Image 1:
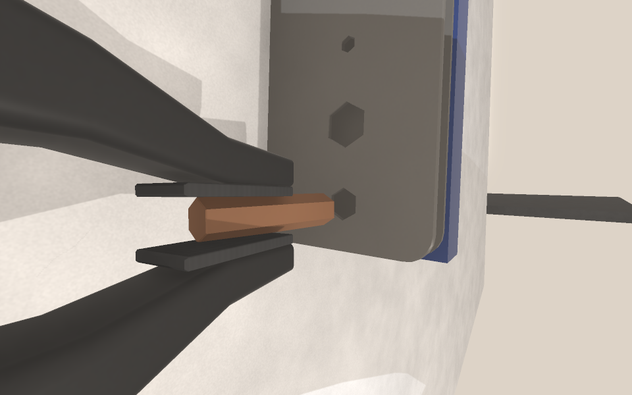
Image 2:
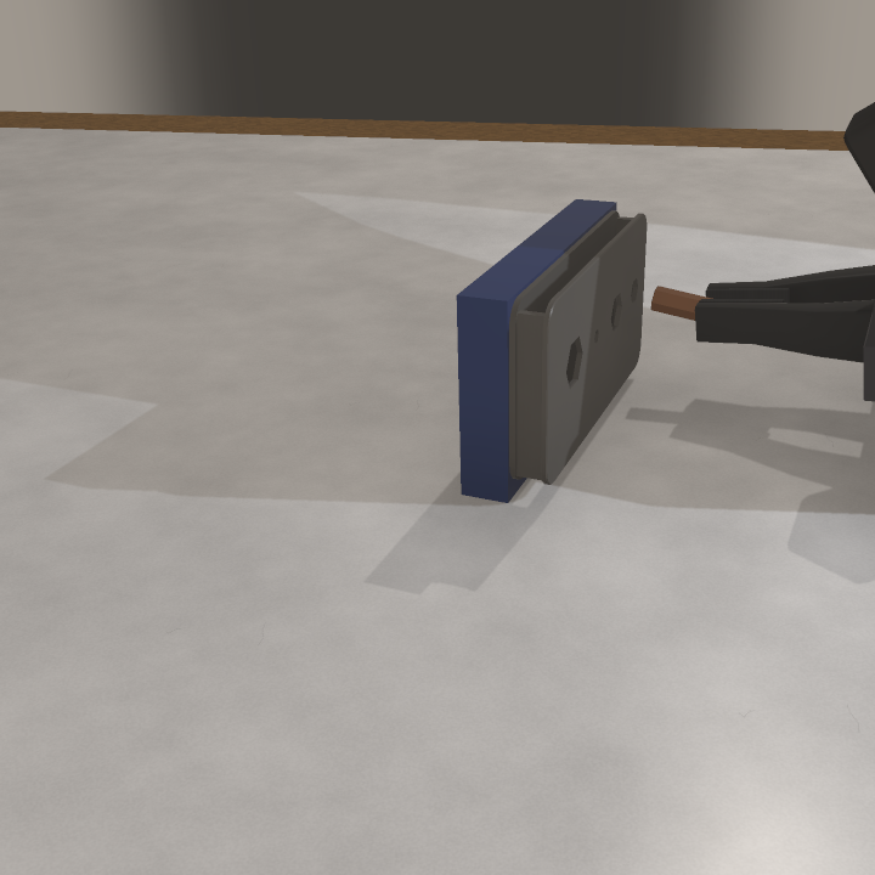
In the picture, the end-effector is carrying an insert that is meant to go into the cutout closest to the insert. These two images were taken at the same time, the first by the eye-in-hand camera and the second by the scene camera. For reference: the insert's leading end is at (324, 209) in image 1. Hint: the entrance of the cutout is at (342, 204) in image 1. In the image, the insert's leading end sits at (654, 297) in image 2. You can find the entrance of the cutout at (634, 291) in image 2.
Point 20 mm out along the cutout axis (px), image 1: (305, 206)
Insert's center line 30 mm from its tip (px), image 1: (238, 216)
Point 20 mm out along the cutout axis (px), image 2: (685, 296)
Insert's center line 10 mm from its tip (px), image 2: (679, 303)
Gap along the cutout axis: 7.5 mm
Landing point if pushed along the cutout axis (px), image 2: (635, 295)
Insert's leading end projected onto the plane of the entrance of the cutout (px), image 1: (336, 208)

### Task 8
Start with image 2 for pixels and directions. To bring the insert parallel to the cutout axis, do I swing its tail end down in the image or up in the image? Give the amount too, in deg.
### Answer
Up, 7 degrees

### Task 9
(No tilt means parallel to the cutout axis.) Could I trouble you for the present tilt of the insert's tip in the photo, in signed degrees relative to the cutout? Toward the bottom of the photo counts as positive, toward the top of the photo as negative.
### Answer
-7°

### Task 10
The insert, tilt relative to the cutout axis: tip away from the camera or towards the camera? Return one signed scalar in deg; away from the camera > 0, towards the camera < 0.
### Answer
-4

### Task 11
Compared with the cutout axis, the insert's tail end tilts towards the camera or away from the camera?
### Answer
Away

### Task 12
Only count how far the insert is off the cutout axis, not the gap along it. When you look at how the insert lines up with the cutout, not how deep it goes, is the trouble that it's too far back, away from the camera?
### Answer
Yes

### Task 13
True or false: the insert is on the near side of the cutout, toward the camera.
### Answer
False

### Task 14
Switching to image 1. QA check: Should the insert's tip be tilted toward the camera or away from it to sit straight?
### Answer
The tip should be tilted 8° away from the camera.

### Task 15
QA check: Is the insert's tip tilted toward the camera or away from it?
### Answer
The tip is tilted 8° toward the camera.

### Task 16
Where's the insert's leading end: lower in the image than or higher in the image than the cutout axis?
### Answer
Lower

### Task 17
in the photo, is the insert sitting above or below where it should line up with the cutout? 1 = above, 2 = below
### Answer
2
